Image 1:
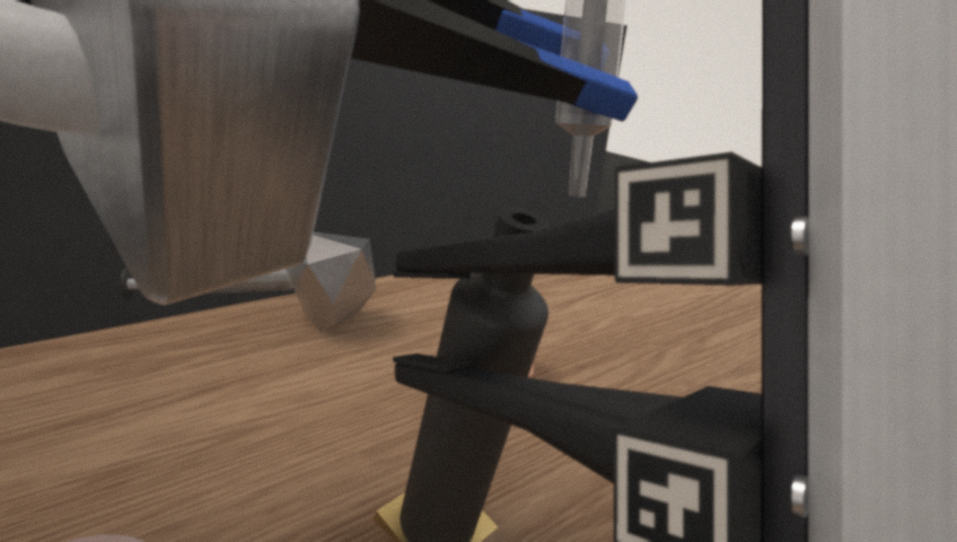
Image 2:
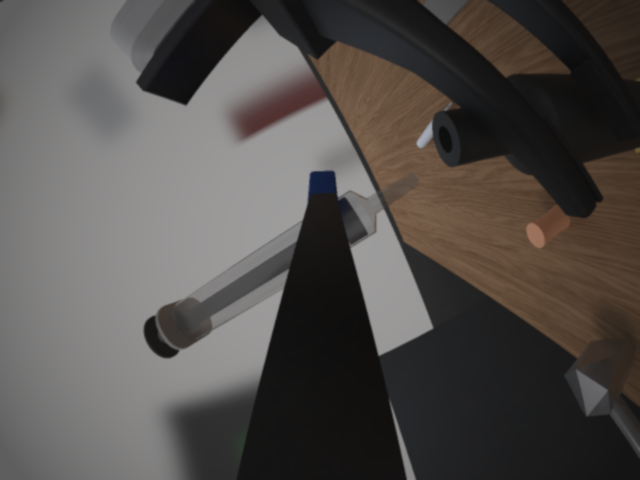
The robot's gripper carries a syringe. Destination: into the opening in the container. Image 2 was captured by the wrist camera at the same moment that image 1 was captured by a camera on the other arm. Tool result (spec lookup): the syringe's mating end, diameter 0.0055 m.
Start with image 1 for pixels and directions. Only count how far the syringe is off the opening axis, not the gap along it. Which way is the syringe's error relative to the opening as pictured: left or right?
Right
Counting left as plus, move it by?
11 mm
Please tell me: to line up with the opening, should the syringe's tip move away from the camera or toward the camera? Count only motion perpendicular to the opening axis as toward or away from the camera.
toward
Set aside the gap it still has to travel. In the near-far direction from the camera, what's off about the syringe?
It's too far from the camera.
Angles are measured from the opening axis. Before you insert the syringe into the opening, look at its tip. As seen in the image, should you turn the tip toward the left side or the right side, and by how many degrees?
The left side, 12 degrees
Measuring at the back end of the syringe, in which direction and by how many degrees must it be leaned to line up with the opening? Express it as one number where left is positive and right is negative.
-12°
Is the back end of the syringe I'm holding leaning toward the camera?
No.
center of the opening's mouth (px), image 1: (524, 218)
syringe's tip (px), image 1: (576, 195)
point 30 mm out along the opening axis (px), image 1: (560, 91)
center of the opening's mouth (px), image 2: (445, 139)
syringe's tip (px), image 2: (415, 178)
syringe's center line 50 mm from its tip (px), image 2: (277, 264)
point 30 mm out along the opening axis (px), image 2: (311, 173)
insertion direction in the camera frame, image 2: [0.96, -0.27, -0.07]
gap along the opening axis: 1 mm
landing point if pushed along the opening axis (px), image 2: (417, 178)
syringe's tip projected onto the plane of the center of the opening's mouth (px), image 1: (576, 198)
